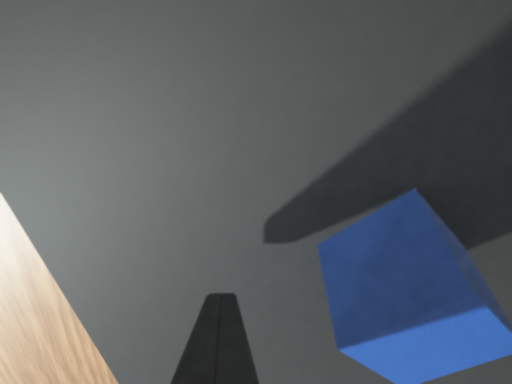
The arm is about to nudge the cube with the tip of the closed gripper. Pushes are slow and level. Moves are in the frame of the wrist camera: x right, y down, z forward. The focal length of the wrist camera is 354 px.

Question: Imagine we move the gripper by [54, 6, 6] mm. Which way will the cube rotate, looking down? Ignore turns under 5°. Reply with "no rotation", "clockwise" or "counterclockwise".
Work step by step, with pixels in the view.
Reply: The push goes from [222, 300] to [397, 313].
In the view, it goes mostly right.
The center of mass is at [409, 290]. Projected to the push's height, it's at [406, 283].
The push's line passes below the center of mass.
Pushing right, below the center of mass, turns it counterclockwise.
Answer: counterclockwise
